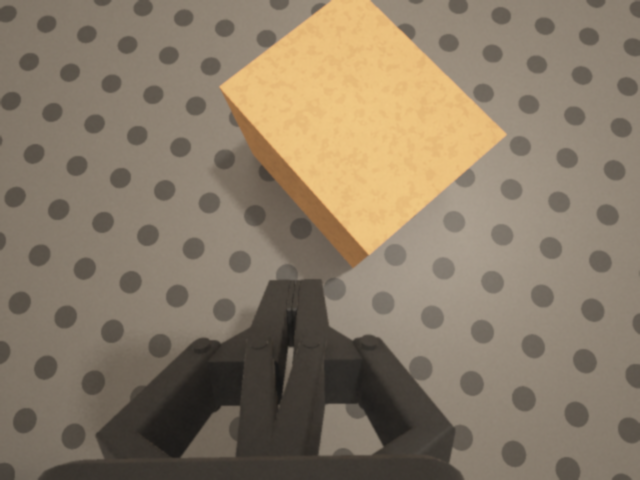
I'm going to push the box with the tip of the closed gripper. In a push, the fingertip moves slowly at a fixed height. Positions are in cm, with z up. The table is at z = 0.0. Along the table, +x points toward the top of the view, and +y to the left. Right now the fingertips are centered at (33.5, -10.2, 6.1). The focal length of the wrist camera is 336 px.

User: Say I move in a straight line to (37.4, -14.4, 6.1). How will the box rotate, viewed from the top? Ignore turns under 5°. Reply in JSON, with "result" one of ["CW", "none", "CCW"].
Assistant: {"result": "CCW"}

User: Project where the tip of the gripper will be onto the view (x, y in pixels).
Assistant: (404, 197)

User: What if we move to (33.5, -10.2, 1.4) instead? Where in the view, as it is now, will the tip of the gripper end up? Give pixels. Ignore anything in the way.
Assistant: (303, 296)

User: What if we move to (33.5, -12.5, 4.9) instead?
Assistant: (354, 297)

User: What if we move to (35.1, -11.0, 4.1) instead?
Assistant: (316, 260)

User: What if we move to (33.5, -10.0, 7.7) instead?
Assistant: (285, 298)

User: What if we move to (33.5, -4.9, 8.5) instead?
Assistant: (115, 298)

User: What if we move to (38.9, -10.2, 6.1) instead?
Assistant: (297, 162)

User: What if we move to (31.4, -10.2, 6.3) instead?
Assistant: (295, 359)
